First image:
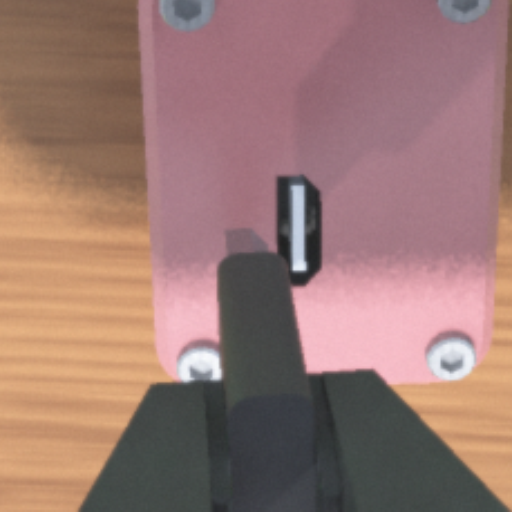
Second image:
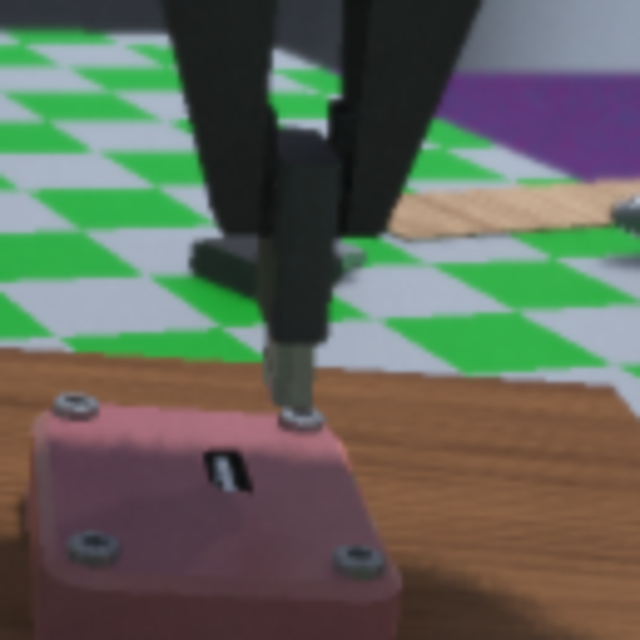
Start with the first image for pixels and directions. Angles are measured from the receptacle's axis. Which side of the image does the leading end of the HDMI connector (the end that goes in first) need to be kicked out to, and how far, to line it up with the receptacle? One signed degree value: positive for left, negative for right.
-3°
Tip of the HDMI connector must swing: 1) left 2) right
2
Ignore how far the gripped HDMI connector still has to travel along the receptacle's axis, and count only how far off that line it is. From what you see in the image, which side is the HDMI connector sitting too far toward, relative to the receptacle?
The left
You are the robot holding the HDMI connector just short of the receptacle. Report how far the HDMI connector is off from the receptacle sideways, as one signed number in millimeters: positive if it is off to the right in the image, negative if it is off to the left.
-6 mm
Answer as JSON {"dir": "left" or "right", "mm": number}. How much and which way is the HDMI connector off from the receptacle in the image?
{"dir": "left", "mm": 6}
